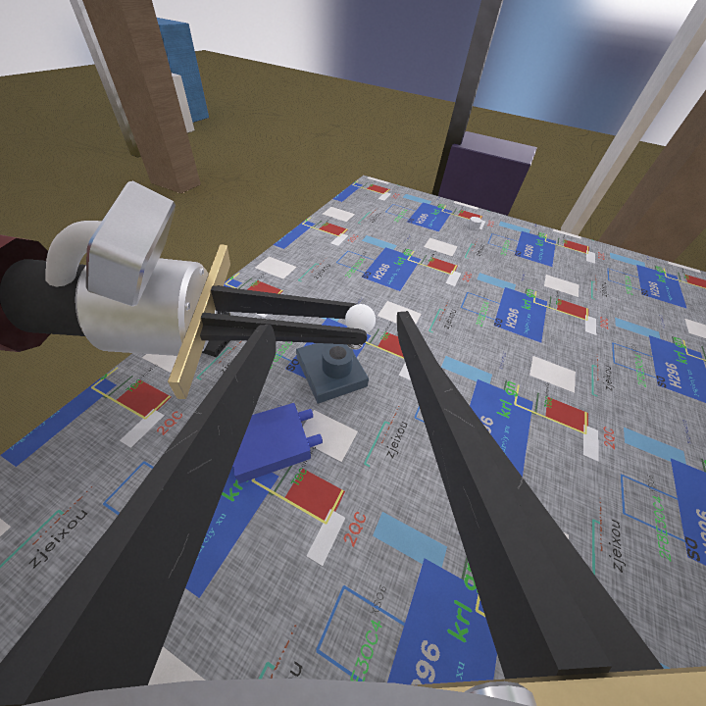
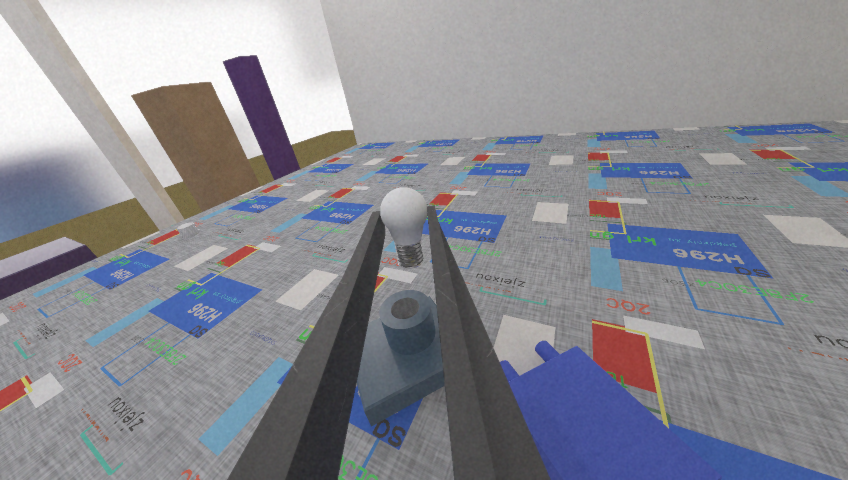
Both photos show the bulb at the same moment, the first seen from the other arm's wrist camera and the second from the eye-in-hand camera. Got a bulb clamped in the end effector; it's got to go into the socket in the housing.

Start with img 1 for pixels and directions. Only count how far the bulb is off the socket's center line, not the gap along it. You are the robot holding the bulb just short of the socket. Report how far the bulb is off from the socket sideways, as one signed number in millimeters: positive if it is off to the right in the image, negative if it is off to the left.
+13 mm
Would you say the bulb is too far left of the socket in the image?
No
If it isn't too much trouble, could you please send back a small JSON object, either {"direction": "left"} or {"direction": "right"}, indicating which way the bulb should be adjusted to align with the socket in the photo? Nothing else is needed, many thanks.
{"direction": "left"}
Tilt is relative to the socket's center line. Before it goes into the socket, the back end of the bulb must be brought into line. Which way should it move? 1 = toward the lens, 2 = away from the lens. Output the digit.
2
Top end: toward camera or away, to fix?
away
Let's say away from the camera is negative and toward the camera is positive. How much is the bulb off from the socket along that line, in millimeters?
+5 mm
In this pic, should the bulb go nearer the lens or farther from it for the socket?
Farther
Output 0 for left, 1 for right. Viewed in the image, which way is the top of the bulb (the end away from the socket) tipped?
1
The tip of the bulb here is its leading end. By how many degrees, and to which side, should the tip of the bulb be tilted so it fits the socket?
4° to the right
